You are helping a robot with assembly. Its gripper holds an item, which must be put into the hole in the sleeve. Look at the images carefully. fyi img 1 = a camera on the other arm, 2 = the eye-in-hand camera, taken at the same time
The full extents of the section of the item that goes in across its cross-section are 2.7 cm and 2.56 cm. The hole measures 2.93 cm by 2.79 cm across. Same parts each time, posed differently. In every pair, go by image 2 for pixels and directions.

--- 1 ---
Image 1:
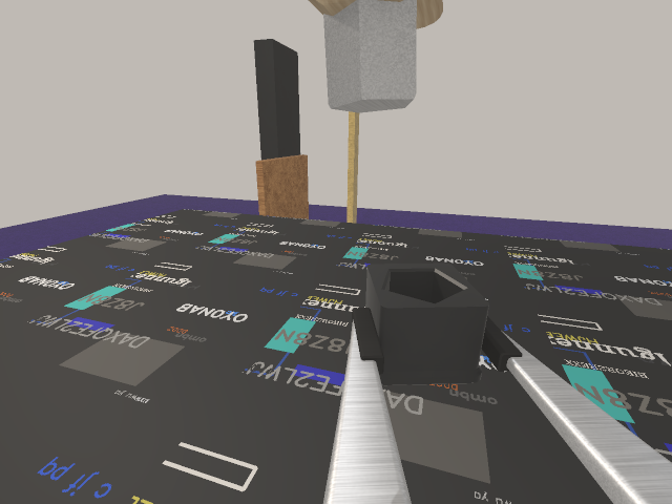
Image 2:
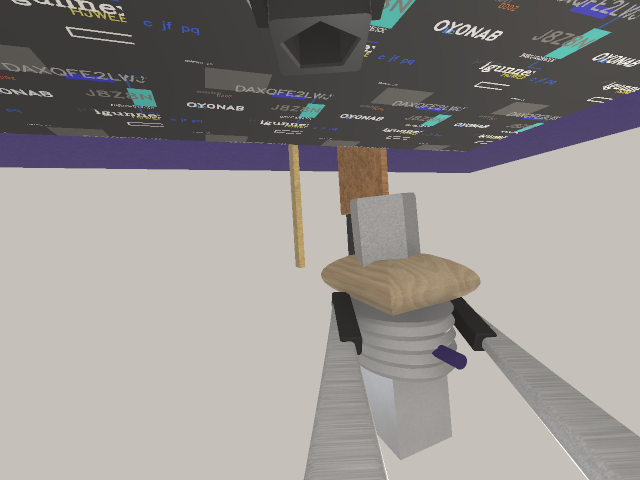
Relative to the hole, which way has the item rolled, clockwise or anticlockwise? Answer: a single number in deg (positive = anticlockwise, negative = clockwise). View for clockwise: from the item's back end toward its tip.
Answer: -22

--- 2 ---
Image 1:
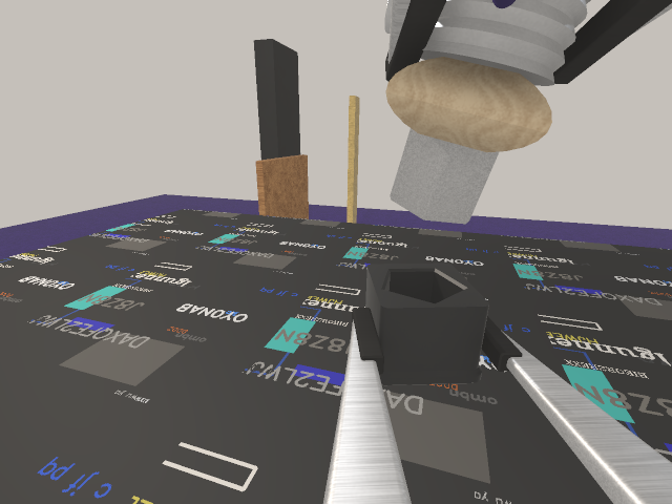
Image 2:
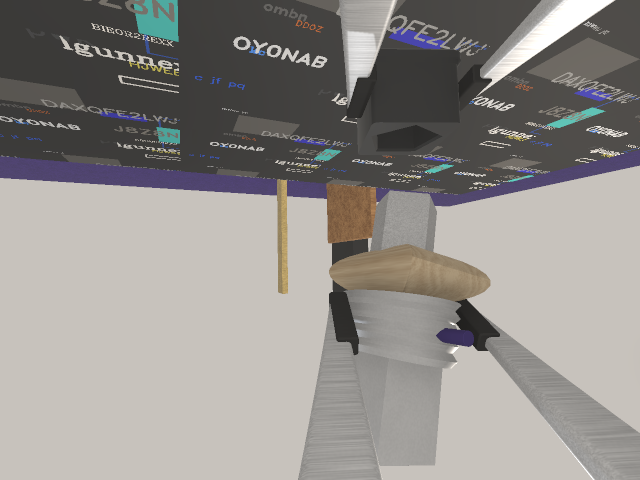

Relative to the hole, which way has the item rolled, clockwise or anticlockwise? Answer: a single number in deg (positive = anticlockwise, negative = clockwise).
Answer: -22

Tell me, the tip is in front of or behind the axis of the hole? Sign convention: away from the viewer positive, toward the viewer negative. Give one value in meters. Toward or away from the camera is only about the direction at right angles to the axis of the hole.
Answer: -0.0008

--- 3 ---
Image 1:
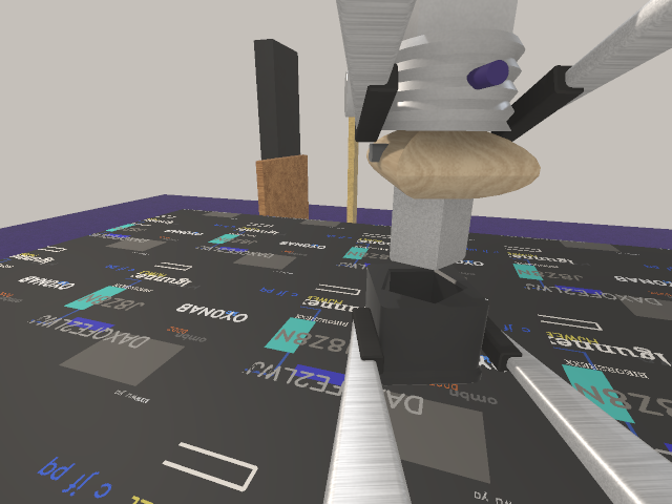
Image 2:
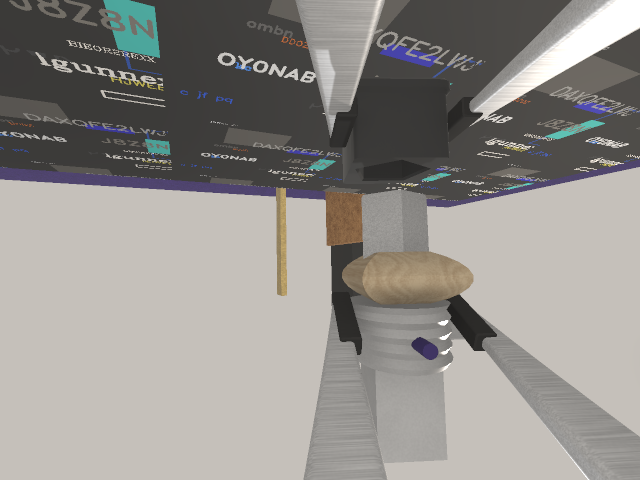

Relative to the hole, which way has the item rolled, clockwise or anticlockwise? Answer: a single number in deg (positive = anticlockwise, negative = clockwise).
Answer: 0

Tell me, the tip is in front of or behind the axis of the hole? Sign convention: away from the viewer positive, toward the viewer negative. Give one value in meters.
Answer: 0.0000

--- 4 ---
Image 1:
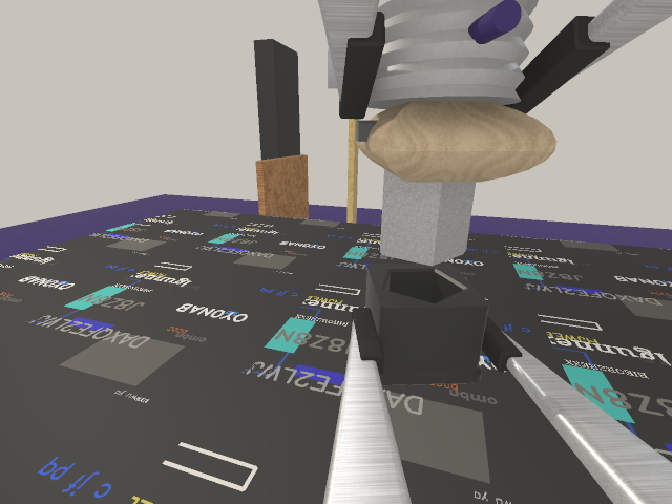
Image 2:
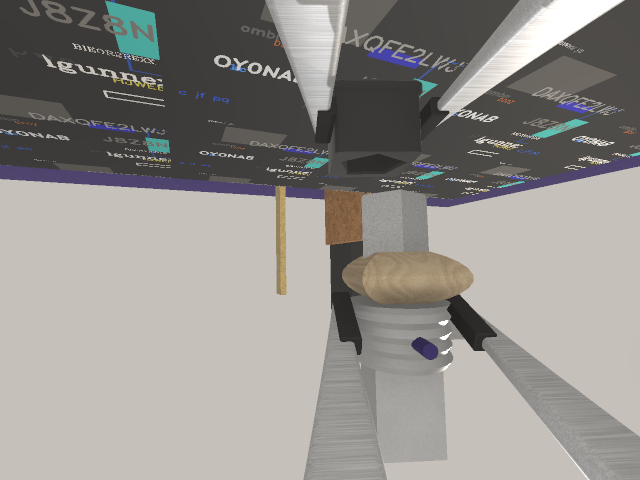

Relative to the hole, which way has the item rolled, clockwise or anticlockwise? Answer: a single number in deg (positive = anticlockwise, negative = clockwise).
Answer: 0

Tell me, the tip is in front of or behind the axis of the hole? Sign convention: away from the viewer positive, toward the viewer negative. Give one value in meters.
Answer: -0.0108

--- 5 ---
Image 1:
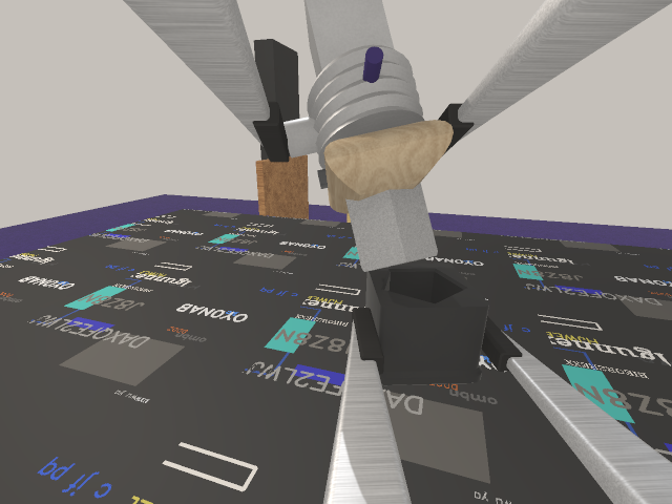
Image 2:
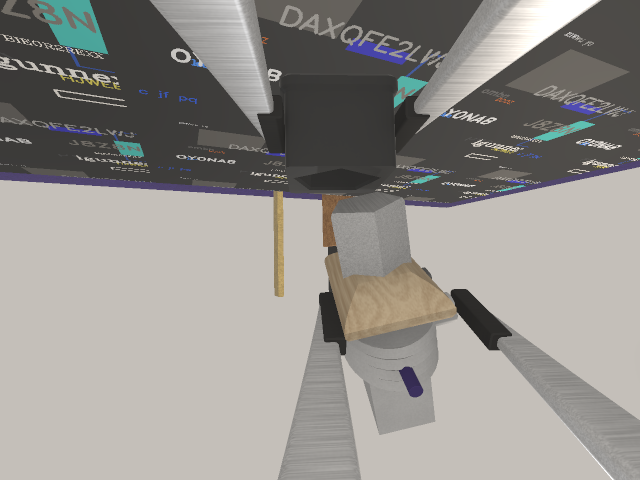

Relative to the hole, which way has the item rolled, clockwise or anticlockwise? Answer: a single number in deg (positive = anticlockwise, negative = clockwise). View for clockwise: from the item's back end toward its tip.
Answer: 0

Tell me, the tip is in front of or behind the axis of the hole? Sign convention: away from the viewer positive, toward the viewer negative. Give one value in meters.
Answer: -0.0017

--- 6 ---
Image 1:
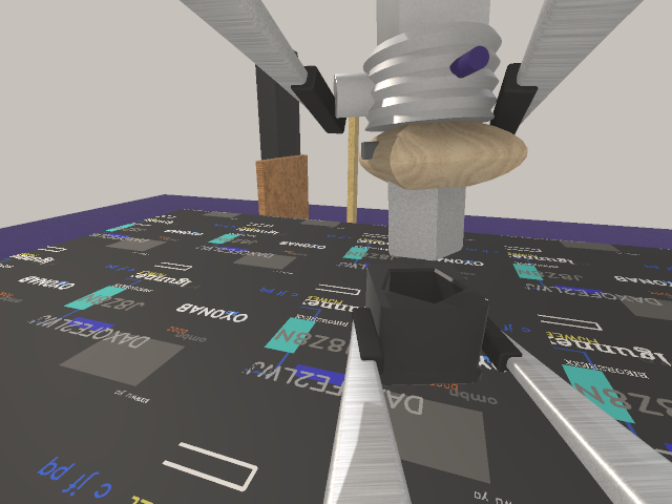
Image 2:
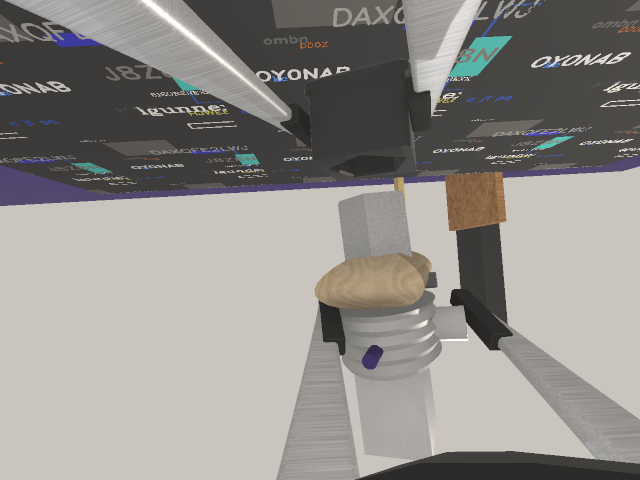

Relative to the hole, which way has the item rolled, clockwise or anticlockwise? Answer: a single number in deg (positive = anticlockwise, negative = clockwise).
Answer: 2

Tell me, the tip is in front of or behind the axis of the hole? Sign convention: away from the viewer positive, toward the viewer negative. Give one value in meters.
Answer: 0.0024
